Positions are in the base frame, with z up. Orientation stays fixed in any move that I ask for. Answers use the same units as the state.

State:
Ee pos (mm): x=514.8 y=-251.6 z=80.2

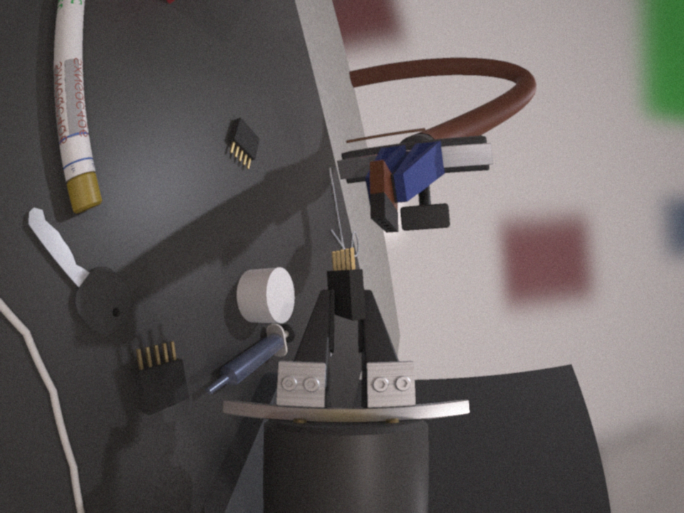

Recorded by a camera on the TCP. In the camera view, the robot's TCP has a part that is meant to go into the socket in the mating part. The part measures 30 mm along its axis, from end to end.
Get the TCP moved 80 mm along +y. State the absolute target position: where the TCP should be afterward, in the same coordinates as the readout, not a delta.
x=514.8 y=-171.6 z=80.2
